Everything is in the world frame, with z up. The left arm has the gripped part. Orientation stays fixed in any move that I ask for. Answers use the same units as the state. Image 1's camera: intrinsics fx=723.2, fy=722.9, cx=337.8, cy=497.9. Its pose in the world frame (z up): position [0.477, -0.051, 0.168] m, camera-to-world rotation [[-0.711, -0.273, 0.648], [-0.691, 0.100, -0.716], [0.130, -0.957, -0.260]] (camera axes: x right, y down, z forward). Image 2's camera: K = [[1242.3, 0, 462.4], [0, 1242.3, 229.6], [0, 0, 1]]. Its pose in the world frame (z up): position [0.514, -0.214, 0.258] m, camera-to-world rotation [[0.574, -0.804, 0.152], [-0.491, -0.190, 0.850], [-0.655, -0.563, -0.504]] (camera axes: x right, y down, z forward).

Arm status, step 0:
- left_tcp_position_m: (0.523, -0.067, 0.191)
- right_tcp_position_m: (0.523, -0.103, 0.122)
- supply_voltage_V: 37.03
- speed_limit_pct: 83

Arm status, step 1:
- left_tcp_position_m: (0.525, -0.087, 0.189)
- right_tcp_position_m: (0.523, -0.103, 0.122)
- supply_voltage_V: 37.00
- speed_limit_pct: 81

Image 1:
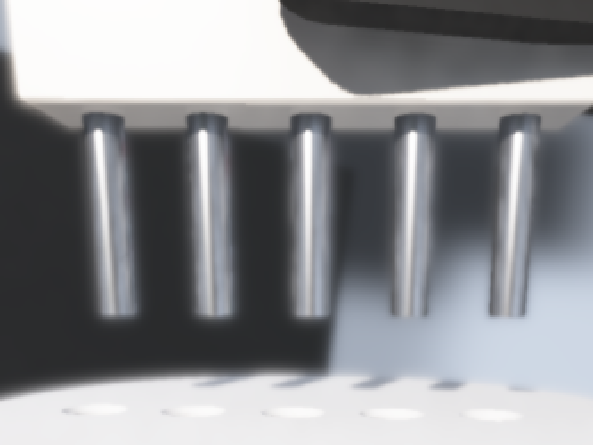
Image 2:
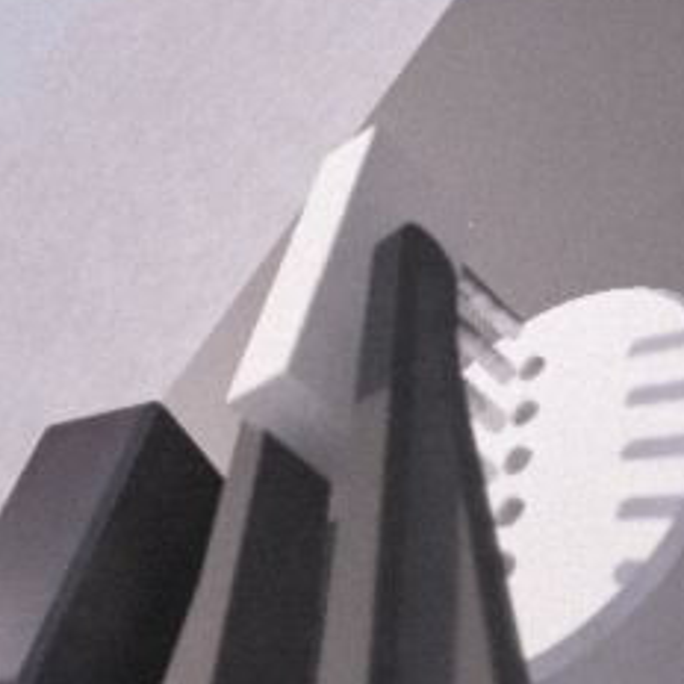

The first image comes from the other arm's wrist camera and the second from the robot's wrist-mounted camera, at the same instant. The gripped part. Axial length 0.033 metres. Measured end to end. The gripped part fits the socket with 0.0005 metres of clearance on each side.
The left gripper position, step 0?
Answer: (0.523, -0.067, 0.191)

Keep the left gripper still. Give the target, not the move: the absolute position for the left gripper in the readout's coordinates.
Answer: (0.525, -0.087, 0.189)
